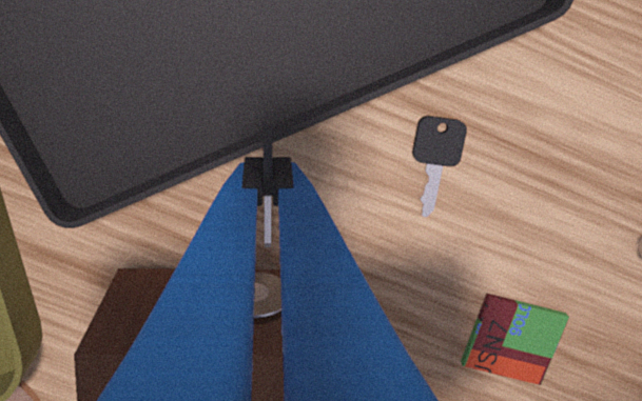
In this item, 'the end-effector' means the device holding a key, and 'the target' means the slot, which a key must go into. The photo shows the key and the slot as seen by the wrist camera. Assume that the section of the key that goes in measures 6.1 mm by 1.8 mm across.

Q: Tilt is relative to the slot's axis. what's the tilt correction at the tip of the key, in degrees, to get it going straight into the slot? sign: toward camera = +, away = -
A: +7°
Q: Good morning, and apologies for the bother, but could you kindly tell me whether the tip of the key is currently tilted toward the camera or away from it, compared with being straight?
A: Away
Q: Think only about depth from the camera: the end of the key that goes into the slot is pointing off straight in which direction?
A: Away from the camera
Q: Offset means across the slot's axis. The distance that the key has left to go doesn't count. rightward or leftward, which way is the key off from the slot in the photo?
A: rightward
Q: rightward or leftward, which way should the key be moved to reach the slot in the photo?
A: leftward
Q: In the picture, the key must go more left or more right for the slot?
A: More left
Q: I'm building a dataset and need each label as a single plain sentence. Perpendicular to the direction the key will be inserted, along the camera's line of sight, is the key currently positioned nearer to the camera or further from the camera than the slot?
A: It is positioned nearer to the camera.
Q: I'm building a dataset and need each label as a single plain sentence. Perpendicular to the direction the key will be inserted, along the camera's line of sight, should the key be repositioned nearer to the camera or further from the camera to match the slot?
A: It should be repositioned further from the camera.
